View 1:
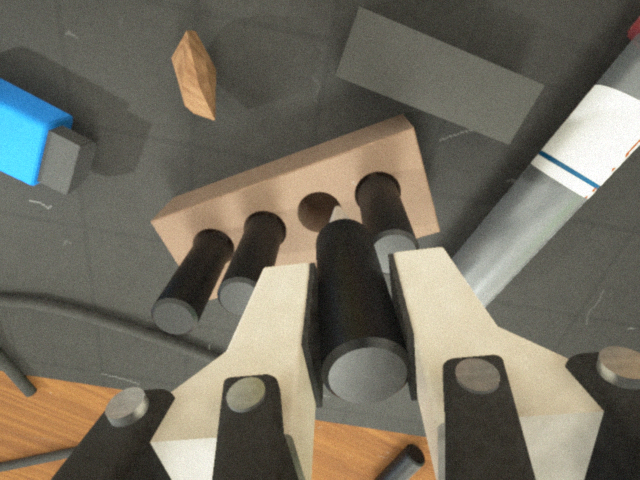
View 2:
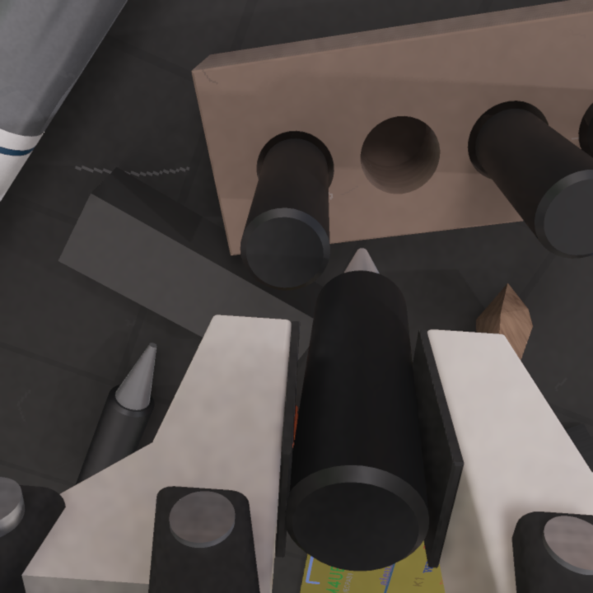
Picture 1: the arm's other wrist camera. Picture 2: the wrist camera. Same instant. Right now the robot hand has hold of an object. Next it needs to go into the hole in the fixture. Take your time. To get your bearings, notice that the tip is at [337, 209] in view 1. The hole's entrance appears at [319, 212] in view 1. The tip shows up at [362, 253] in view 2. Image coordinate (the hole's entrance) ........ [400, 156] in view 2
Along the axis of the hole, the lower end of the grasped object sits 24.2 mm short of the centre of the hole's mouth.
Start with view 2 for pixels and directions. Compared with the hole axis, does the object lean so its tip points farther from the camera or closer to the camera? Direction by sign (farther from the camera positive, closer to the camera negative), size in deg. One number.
1

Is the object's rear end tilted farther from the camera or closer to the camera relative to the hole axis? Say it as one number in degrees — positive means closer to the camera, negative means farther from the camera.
1

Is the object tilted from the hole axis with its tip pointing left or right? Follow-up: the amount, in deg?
4° right

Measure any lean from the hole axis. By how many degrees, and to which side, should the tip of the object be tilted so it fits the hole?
4° to the left

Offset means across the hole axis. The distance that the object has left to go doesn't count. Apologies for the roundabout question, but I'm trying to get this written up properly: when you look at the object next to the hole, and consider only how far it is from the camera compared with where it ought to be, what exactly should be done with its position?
Move it closer to the camera

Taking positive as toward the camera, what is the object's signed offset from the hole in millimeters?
-7.7 mm
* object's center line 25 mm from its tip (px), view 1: [345, 253]
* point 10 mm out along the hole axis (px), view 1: [318, 225]
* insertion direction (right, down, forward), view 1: [0.04, -0.48, 0.88]
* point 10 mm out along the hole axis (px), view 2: [405, 171]
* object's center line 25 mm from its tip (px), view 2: [360, 325]
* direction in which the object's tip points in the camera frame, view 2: [0.10, -0.47, 0.88]
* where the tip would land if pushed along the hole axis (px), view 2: [355, 205]
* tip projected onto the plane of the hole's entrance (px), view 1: [337, 180]
